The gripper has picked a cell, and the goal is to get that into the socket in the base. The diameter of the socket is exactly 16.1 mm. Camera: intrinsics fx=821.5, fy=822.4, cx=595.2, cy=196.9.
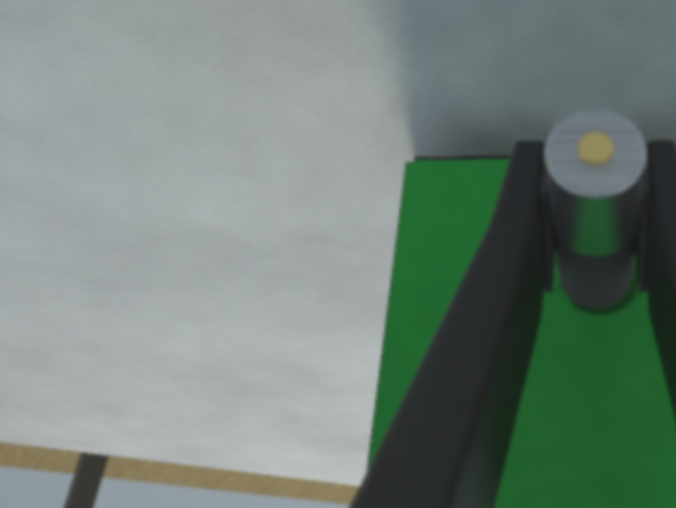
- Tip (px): (595, 274)
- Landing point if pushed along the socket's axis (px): (595, 291)
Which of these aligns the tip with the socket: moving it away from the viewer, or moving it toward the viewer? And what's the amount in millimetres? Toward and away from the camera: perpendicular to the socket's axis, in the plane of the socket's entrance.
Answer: 3.6 mm away
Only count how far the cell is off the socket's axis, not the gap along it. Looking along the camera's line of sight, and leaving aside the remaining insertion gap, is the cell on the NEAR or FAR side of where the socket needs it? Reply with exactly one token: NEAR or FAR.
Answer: NEAR
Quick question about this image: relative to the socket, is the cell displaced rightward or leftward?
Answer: It's displaced leftward.
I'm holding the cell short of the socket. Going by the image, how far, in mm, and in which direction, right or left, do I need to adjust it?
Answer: 1.1 mm, right
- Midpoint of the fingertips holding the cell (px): (595, 191)
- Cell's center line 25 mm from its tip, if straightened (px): (595, 206)
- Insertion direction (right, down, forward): [0.00, 0.54, 0.84]
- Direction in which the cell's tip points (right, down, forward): [0.00, 0.43, 0.90]
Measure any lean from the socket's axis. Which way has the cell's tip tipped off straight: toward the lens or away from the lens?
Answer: Away from the lens, by 7°.
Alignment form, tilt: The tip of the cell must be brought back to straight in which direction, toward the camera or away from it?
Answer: The tip must be brought back 7° toward the camera.
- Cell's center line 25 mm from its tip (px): (595, 222)
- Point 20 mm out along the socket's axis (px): (601, 226)
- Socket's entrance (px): (600, 276)
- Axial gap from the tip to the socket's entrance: 7.6 mm
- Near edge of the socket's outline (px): (600, 311)
